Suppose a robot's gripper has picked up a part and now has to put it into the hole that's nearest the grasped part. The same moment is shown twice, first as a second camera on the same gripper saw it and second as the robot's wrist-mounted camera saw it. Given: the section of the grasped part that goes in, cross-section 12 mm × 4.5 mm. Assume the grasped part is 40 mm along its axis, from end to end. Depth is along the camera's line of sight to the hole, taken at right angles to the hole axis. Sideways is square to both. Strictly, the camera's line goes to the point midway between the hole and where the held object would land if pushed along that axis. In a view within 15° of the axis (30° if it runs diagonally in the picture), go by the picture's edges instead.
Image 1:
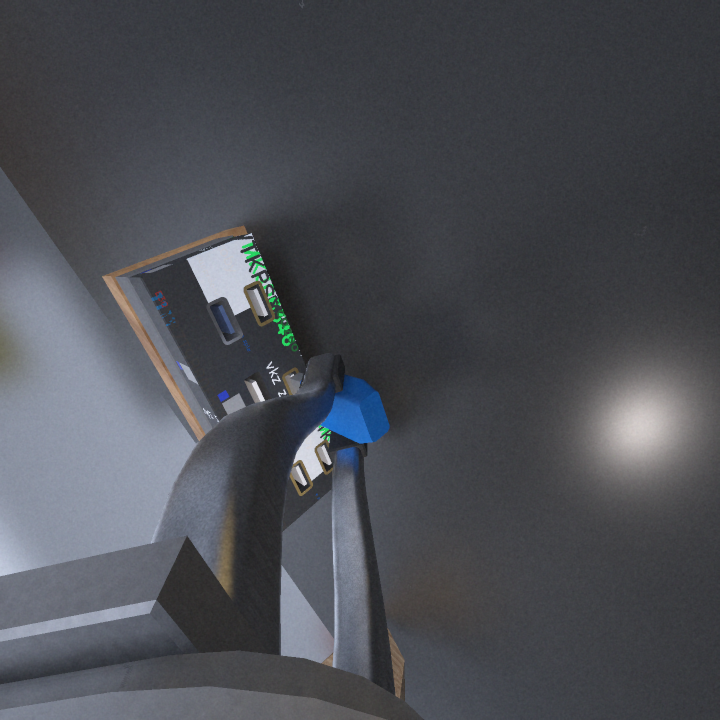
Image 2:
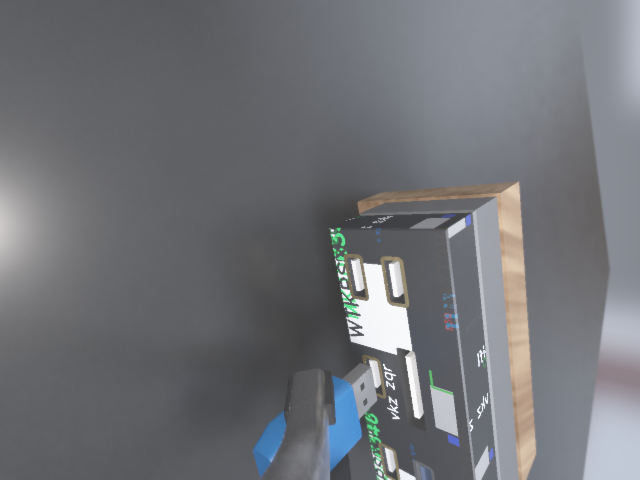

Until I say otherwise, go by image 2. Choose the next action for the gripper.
It's lined up and straight, so guide it straight in.

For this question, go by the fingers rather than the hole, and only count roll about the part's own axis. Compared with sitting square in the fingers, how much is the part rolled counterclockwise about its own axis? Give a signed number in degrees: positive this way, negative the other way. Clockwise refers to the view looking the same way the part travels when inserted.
0
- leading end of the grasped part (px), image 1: (300, 388)
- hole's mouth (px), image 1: (296, 387)
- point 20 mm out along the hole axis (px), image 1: (327, 399)
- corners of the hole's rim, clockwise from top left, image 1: (284, 376), (295, 370), (306, 397), (296, 404)
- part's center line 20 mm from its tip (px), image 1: (332, 401)
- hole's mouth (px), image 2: (374, 376)
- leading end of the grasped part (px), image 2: (368, 381)
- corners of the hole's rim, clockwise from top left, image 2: (364, 357), (377, 361), (383, 395), (371, 390)
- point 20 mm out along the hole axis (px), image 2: (332, 416)
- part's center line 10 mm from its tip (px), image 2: (348, 400)
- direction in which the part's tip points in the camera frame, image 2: [0.67, -0.30, 0.68]
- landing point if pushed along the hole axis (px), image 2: (373, 376)
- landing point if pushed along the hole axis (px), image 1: (296, 387)

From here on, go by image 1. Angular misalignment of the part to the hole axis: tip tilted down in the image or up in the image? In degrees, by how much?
0°

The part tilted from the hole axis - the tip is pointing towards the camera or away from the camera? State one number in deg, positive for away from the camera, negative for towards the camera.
0
